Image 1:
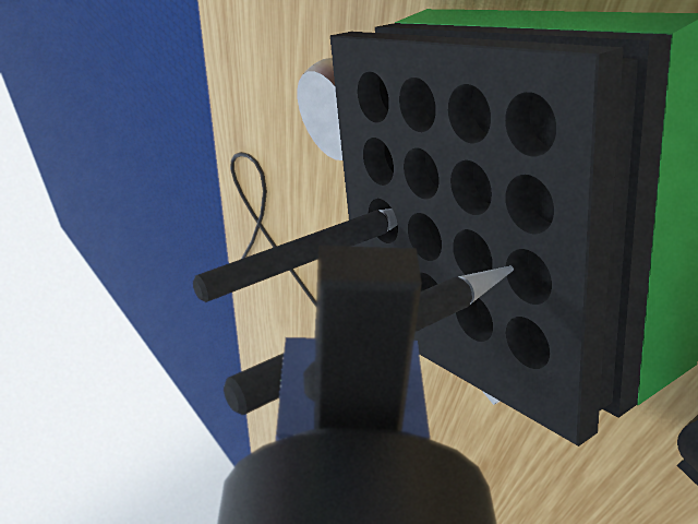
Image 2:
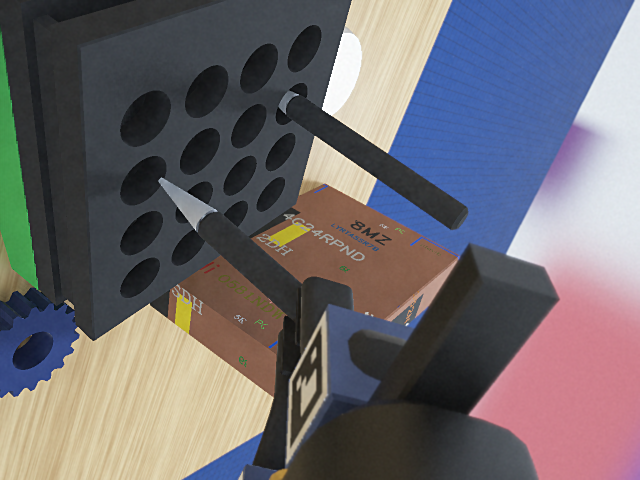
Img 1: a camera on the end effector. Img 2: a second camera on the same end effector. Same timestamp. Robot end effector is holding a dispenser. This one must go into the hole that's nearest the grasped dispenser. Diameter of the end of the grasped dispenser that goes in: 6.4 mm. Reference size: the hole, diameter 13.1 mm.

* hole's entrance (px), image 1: [528, 276]
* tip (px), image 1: [511, 268]
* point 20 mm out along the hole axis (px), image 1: [463, 308]
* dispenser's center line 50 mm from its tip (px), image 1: [335, 350]
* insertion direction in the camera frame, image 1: [0.80, -0.32, 0.51]
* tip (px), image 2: [160, 180]
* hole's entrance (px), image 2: [144, 181]
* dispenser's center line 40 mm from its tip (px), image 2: [286, 291]
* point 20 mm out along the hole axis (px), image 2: [207, 232]
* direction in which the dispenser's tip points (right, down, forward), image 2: [-0.73, -0.61, 0.31]
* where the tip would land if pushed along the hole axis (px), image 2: [157, 177]
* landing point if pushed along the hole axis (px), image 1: [514, 267]
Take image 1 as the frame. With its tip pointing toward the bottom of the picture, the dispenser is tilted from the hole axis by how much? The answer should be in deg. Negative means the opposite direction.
0.3
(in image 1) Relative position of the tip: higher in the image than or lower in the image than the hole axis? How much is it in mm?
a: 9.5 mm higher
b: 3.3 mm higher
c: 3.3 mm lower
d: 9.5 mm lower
b
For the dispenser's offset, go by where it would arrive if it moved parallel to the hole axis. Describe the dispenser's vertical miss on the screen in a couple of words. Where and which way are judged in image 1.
Too far up
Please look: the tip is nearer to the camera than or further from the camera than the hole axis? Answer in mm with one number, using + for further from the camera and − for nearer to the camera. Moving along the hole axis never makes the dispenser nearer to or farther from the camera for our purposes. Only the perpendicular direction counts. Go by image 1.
2.5
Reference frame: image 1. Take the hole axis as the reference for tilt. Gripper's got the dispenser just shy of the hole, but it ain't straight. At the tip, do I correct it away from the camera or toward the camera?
Toward
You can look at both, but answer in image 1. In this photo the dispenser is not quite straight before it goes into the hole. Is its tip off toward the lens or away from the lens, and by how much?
Away from the lens, 2.7°
